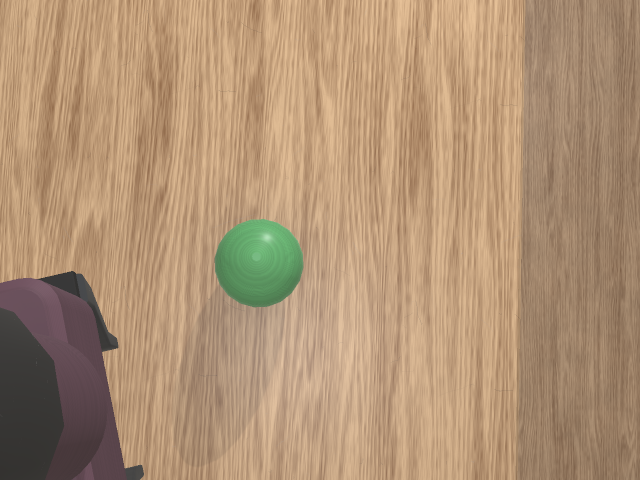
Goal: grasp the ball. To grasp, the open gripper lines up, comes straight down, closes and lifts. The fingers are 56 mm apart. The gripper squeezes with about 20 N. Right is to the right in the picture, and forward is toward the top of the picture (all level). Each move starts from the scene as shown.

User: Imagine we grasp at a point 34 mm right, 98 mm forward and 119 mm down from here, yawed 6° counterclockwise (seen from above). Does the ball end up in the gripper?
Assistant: No.

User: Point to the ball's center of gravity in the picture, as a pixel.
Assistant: (259, 263)

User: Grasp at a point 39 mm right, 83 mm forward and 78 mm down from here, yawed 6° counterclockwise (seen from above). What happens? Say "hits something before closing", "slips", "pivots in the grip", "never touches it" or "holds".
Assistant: never touches it

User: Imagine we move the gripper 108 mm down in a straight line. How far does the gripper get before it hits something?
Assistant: All the way
